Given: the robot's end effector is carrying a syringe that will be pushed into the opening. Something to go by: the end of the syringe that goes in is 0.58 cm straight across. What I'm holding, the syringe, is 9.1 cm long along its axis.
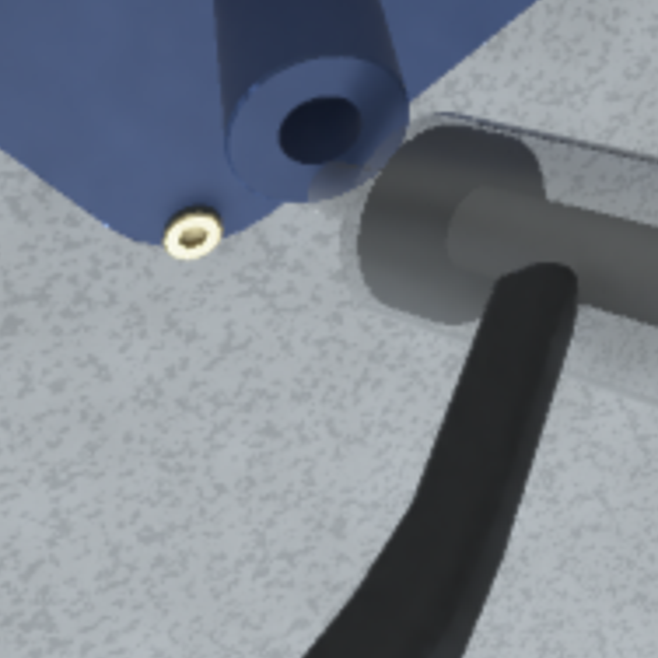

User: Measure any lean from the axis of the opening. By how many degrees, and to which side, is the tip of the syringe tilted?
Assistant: 33° to the left

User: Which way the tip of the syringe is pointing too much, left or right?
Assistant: It points too much to the left.

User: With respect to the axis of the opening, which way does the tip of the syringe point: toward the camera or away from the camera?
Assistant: away

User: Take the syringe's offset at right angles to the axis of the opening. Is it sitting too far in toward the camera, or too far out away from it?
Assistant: Too far out away from it
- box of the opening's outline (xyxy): [277, 95, 362, 164]
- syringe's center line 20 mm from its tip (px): (474, 226)
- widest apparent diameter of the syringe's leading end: 54 px
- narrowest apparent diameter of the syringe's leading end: 37 px
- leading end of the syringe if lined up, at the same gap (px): (322, 138)
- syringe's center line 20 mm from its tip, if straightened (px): (355, 329)
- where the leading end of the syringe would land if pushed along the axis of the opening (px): (327, 178)
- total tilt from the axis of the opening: 34 degrees
